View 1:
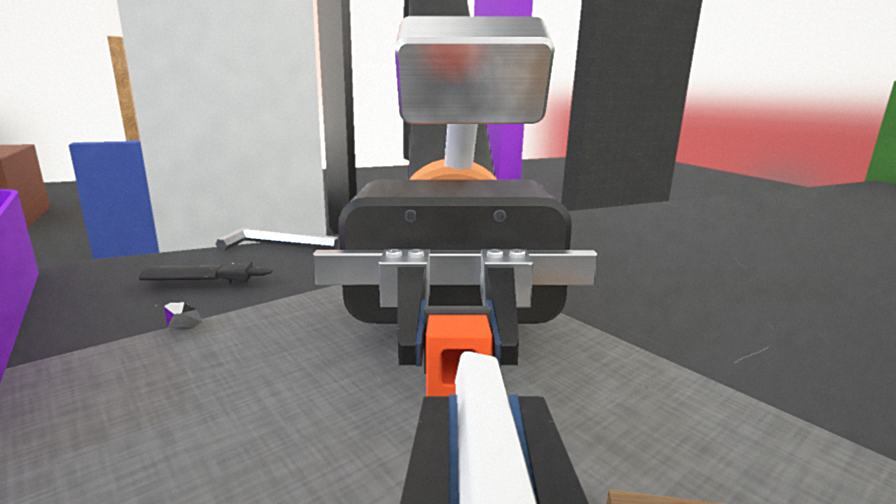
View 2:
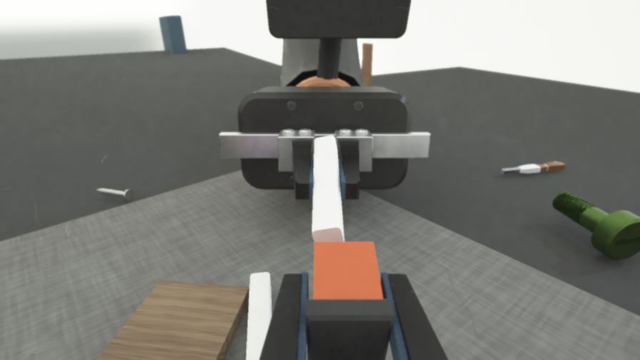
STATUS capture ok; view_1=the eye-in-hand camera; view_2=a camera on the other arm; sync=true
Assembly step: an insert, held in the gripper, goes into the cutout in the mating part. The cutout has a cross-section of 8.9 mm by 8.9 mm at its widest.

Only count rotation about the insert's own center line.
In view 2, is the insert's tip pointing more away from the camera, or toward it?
toward

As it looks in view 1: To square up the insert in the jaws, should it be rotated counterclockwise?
yes
